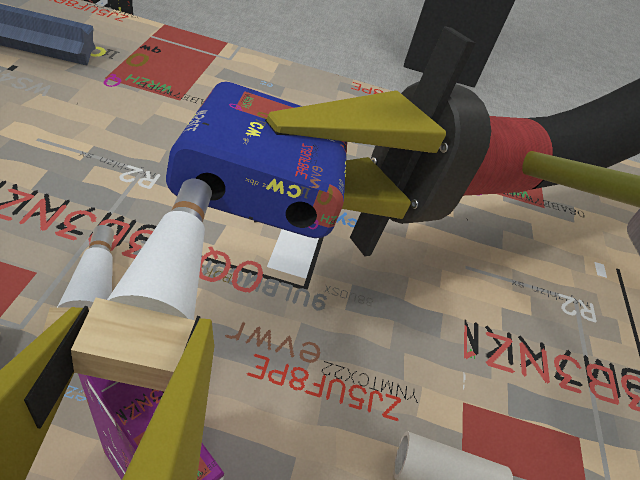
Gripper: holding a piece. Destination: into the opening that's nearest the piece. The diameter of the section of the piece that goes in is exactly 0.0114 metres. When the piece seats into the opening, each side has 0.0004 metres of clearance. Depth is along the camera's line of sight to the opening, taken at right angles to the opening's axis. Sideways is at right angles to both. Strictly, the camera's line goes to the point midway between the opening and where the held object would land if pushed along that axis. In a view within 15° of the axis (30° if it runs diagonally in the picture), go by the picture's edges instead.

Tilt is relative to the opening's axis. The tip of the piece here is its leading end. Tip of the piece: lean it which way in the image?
Right

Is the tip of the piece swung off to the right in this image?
No.

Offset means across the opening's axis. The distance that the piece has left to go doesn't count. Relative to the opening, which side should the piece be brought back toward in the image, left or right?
Right

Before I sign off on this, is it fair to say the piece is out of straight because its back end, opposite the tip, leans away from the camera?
Yes

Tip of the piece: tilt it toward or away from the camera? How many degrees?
Away, 10°

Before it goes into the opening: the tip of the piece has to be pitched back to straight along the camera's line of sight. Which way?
Away from the lens
